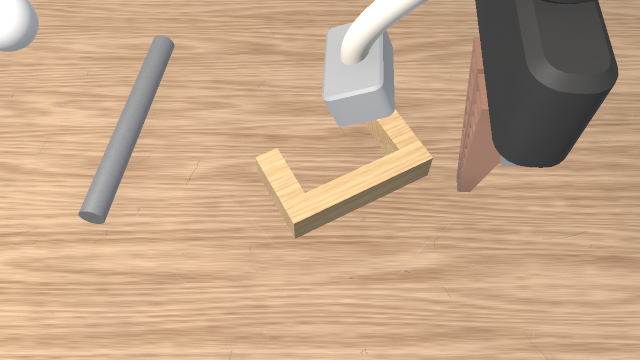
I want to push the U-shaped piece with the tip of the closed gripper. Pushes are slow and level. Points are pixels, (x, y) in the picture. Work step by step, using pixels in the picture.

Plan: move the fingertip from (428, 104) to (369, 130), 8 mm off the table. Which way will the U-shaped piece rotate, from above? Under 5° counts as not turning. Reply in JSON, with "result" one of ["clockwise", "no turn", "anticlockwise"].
Center of mass: (349, 174)
Looking along the push, its line passes 27 mm right of the center of mass.
Pushing on the right turns it counterclockwise.
Answer: {"result": "anticlockwise"}
